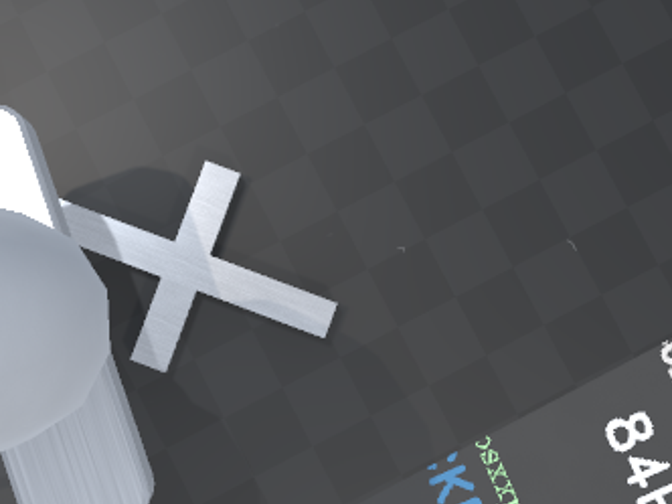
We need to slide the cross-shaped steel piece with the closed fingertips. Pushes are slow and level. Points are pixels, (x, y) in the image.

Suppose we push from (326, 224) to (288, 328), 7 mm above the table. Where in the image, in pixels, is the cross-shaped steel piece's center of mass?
(186, 266)

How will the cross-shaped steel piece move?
It slides, and turns clockwise by about 20° (seen from above).
